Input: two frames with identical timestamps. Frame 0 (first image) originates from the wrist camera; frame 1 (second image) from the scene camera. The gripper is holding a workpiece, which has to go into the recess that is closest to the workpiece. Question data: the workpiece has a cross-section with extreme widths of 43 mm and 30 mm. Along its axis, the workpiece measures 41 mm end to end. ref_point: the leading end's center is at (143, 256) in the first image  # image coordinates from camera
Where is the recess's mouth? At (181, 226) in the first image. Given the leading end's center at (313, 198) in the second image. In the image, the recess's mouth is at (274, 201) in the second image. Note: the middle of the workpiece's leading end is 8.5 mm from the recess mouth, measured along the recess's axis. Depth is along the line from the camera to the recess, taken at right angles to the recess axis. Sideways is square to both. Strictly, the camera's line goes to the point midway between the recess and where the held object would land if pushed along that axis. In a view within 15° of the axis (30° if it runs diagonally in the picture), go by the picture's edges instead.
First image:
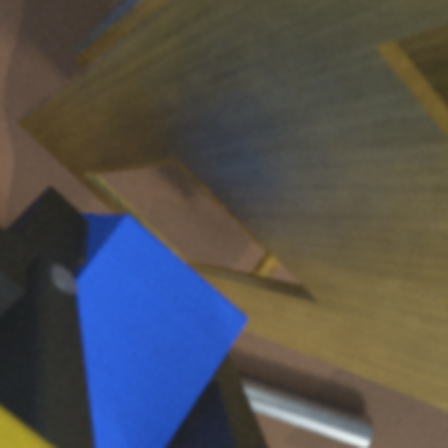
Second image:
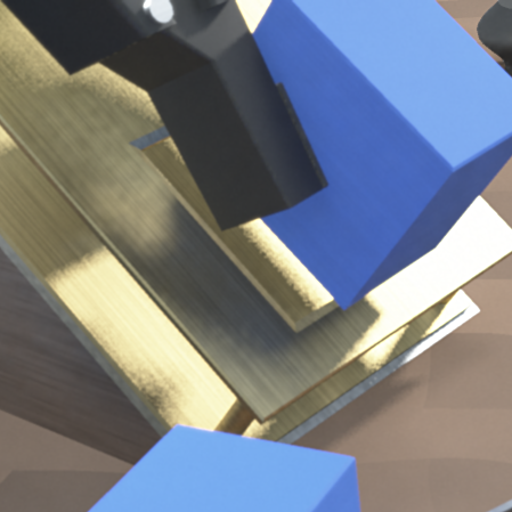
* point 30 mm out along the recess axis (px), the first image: (87, 345)
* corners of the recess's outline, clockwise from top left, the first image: (91, 177), (178, 167), (305, 294), (182, 264)
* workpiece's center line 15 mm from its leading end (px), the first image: (101, 314)
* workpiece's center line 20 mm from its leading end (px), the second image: (361, 130)
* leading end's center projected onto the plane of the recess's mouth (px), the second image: (295, 224)
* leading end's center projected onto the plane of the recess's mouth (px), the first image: (168, 225)

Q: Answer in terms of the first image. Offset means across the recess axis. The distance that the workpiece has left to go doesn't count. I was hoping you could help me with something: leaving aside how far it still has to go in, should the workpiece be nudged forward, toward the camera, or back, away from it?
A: forward

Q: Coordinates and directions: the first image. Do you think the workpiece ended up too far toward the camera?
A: No

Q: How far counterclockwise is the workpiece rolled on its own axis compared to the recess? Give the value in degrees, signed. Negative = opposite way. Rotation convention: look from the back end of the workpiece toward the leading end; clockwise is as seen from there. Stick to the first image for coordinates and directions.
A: +1

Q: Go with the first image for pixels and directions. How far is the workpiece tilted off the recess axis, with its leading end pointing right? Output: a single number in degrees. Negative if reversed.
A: -2

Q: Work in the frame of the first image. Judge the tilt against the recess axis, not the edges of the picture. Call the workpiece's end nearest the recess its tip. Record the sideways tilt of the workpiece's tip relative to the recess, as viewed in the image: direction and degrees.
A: Left, 2°

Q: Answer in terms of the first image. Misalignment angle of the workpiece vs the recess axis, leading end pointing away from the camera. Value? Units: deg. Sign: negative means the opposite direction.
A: -1

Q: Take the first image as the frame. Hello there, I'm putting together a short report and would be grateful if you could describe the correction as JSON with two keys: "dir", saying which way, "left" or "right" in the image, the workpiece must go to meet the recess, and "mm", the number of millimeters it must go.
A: {"dir": "right", "mm": 2}

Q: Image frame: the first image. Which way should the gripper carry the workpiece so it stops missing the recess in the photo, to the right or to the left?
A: It should carry it to the right.

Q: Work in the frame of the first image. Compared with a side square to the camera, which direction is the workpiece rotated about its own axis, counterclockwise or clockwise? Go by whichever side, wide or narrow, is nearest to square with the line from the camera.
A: clockwise

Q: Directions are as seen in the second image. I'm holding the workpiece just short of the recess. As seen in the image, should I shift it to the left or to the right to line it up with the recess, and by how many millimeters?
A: To the left, 6 mm

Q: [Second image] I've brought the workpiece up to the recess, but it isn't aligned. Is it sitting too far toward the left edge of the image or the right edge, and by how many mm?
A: The right edge, 6 mm
